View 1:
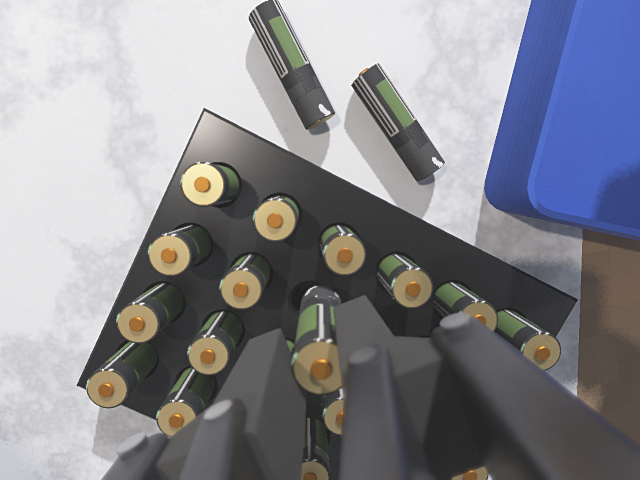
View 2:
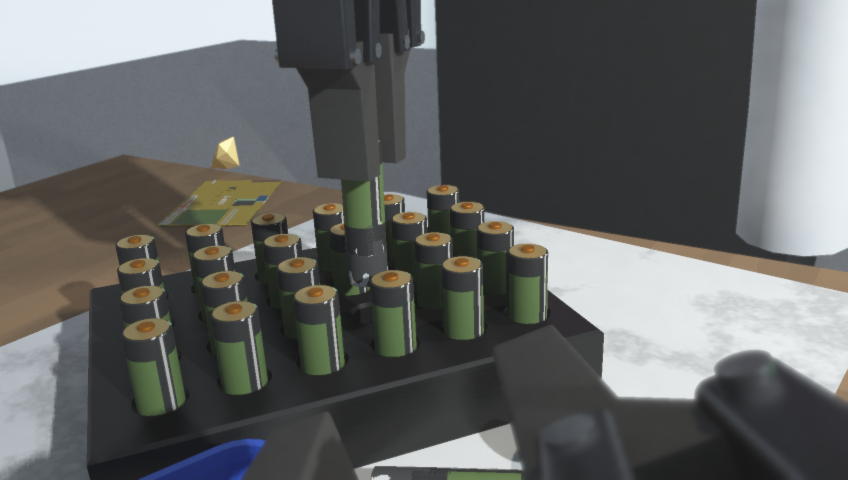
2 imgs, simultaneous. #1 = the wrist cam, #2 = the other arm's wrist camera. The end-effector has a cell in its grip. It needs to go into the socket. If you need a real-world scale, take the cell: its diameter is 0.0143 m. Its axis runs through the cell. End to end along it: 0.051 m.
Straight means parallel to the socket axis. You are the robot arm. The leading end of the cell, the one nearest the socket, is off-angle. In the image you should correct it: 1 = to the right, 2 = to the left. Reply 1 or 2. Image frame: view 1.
2
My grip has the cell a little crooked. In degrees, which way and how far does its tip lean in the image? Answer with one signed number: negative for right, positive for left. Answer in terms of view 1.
-2°
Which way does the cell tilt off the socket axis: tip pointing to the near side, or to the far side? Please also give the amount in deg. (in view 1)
1 degree to the near side
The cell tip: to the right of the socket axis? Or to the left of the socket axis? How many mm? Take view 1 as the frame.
4.1 mm right
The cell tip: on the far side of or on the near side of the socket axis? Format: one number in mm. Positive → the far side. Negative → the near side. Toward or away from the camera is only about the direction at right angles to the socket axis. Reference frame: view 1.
-3.1
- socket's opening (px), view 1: (309, 301)
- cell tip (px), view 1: (320, 304)
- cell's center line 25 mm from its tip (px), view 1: (321, 329)
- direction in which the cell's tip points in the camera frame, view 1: [0.00, -0.14, 0.99]
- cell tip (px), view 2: (368, 279)
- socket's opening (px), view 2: (372, 312)
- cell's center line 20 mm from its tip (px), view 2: (364, 227)
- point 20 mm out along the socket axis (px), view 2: (368, 263)
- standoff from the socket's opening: 15.7 mm
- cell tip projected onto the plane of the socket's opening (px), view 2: (371, 318)
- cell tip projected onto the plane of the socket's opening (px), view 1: (319, 293)
